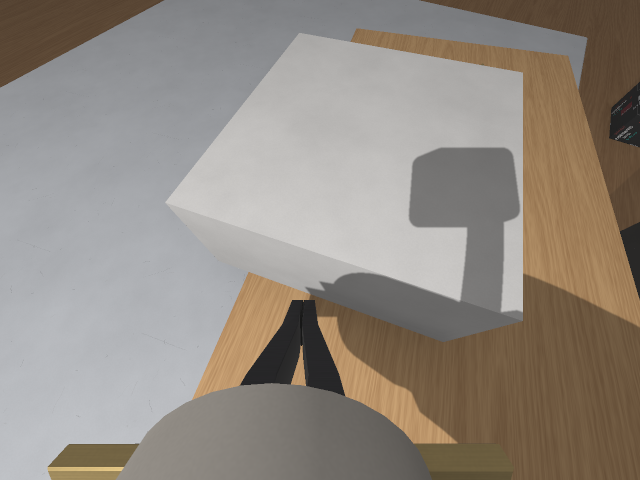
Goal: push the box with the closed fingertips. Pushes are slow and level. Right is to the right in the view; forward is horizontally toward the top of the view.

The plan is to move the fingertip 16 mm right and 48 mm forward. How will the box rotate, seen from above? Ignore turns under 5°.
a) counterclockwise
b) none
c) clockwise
b

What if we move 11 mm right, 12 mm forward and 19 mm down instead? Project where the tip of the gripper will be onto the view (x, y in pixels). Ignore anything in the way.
[324, 302]

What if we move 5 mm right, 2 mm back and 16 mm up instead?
[311, 312]
